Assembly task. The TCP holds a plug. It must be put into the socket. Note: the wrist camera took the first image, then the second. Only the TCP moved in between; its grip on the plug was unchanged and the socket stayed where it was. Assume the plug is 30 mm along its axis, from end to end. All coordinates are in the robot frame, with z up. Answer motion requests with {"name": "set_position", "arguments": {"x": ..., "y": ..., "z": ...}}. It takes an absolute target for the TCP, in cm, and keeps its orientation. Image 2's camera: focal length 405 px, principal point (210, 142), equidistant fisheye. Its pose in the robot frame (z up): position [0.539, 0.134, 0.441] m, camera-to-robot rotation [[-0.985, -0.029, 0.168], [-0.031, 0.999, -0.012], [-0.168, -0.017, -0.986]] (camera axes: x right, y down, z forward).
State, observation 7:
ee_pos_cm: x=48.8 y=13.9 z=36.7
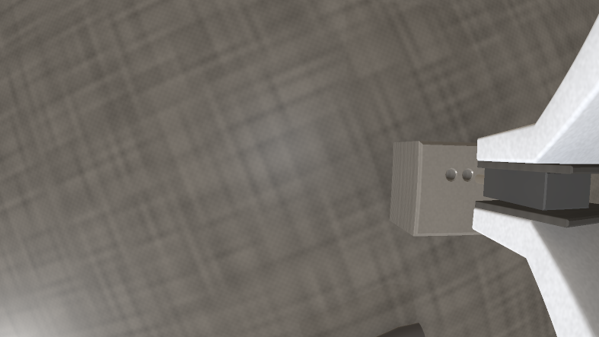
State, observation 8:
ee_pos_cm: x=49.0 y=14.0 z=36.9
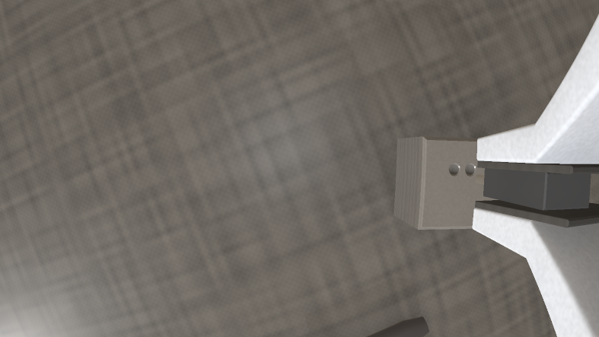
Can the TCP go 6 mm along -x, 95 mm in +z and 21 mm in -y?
{"name": "set_position", "arguments": {"x": 48.4, "y": 11.9, "z": 46.4}}
